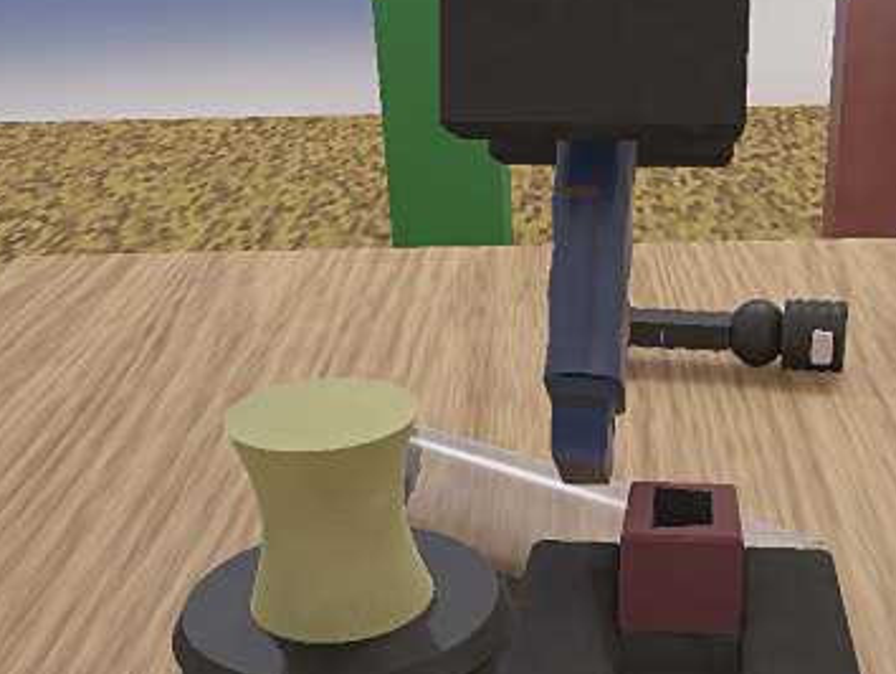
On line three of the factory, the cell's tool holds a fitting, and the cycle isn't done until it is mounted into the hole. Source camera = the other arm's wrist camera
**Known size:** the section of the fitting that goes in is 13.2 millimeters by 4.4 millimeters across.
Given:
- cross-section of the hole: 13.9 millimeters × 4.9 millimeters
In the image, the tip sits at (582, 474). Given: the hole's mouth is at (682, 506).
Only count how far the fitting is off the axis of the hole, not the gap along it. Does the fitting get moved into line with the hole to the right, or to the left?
right
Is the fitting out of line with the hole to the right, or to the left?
left
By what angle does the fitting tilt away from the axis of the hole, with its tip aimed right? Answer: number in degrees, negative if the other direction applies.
-1
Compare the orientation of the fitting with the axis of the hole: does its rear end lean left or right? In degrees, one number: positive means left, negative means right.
-1
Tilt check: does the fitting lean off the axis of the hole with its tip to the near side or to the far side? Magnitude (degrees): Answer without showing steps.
near side, 23°
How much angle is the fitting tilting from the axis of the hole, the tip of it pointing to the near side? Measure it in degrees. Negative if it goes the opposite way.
23
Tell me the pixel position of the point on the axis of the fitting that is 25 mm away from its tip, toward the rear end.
(596, 181)
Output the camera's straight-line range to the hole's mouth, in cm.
11.2 cm
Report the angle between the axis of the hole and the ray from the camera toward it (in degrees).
76°
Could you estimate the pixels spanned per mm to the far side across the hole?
3.0
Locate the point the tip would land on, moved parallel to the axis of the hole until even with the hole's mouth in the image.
(582, 502)
